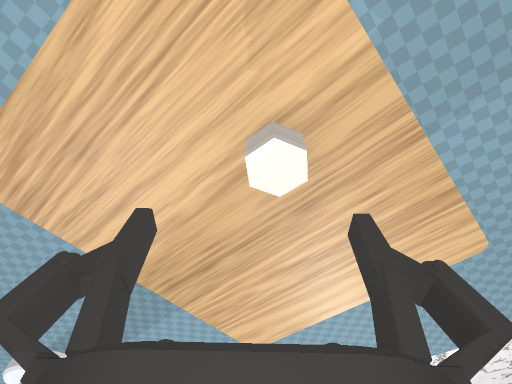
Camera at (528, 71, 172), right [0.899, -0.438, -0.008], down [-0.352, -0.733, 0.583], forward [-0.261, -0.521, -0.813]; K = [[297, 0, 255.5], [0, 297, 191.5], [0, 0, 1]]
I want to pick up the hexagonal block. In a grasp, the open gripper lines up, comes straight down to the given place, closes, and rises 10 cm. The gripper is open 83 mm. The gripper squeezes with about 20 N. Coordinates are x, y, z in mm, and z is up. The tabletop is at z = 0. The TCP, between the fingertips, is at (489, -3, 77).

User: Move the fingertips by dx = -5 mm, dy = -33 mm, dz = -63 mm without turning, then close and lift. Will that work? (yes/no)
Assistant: no

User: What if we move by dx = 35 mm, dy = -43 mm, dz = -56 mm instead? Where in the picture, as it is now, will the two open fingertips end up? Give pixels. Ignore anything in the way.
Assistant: (268, 189) and (400, 192)

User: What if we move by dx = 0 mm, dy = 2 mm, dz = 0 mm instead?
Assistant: (151, 216) and (348, 221)
